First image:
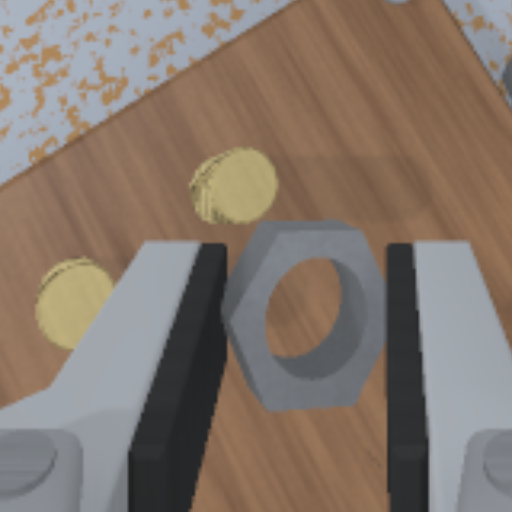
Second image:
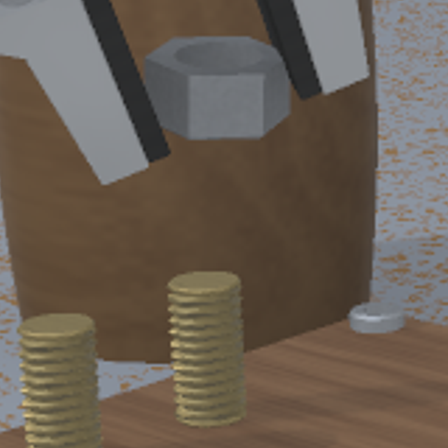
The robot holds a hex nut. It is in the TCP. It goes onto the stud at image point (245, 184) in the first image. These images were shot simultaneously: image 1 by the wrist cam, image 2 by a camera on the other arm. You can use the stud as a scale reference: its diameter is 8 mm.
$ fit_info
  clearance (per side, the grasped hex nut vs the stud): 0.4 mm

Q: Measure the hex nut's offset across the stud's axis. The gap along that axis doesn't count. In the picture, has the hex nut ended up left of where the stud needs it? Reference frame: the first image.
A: No
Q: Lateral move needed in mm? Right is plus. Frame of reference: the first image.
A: -1.2 mm
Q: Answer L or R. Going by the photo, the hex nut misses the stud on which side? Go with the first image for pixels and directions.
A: R
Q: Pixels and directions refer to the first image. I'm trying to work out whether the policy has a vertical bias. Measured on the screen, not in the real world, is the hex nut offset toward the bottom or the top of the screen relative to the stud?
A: Bottom
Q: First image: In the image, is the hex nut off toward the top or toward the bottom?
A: Bottom
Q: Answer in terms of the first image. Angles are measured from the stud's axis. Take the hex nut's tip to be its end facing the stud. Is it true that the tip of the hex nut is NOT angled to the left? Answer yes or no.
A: no
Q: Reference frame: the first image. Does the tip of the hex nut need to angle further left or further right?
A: Further right
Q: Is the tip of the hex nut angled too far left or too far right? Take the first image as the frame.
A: Too far left
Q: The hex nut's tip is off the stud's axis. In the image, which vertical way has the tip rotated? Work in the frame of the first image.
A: Up
